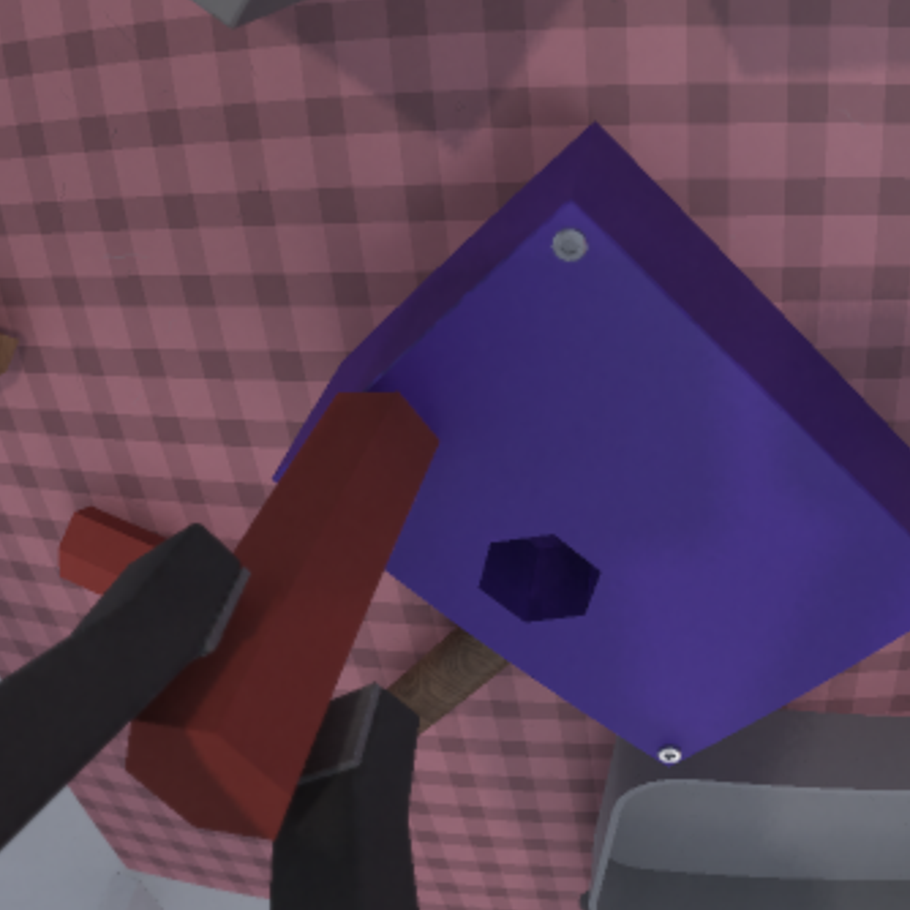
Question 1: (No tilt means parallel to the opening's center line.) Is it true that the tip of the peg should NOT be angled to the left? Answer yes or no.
no

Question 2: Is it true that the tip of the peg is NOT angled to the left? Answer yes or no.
yes

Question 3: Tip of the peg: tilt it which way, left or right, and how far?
2° to the left

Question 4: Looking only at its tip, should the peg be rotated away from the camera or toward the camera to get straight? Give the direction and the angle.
Toward the camera, 2°

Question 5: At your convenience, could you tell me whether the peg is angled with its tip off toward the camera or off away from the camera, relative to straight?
Away

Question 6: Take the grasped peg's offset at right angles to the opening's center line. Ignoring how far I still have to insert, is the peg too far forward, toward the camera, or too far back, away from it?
It's too far forward.

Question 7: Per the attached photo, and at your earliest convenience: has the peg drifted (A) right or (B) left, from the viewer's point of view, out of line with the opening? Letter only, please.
B

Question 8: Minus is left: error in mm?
-38.5 mm

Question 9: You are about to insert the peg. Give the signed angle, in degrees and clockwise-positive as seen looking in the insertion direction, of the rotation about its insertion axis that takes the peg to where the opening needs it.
-9°

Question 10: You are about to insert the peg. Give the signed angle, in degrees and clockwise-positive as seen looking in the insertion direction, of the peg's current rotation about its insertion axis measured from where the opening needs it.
+9°

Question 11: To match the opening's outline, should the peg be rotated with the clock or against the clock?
against
